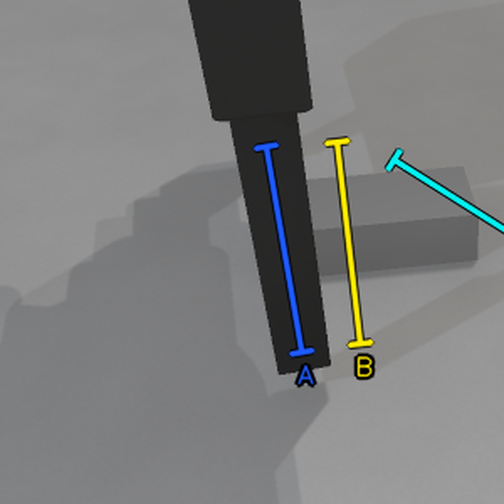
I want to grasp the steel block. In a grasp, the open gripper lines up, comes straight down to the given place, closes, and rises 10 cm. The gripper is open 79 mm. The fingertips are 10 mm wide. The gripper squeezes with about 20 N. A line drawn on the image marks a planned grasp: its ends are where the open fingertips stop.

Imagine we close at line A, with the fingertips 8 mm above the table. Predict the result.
It's held firmly, and lifts cleanly.
